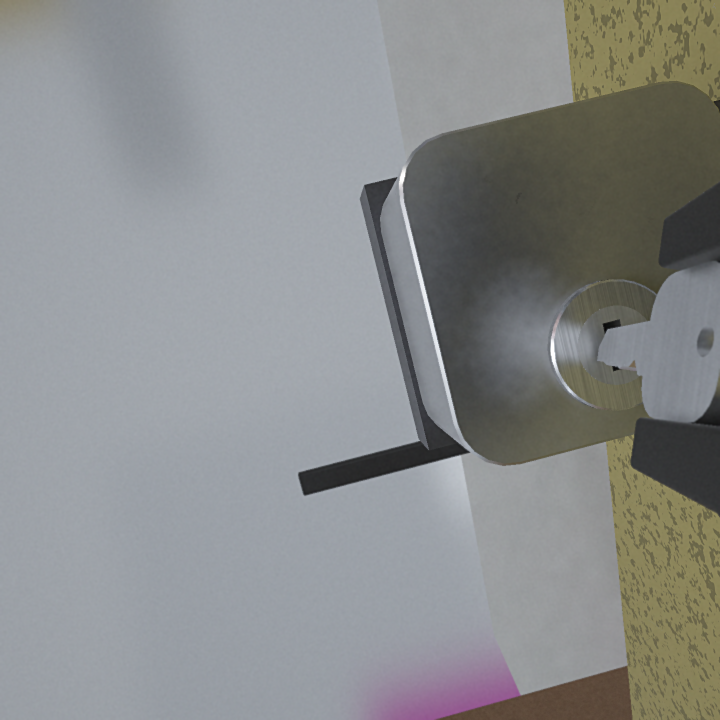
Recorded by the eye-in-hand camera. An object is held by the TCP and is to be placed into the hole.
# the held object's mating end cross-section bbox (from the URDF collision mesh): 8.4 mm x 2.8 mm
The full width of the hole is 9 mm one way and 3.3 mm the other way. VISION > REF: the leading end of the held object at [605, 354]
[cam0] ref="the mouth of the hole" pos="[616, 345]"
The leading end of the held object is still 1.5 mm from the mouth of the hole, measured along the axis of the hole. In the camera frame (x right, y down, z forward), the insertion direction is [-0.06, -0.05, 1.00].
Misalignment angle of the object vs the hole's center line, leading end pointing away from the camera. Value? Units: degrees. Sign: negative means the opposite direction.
3

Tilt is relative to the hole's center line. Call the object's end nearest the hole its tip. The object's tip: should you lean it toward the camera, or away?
toward

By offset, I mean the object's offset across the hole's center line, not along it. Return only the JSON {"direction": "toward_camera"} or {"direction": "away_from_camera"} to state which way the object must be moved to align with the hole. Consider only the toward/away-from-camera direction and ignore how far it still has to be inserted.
{"direction": "away_from_camera"}

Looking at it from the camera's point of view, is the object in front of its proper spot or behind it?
front

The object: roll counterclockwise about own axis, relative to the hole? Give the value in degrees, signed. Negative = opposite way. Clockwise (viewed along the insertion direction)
-23

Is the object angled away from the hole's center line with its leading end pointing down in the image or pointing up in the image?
down

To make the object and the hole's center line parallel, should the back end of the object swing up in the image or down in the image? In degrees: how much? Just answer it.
down, 4°

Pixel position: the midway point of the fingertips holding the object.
[680, 346]

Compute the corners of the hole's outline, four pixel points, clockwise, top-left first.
[602, 323], [619, 319], [630, 366], [613, 371]

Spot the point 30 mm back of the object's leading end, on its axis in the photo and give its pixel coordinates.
[689, 346]

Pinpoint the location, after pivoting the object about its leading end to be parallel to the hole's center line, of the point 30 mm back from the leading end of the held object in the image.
[699, 363]

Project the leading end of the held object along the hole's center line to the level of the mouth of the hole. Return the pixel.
[602, 354]
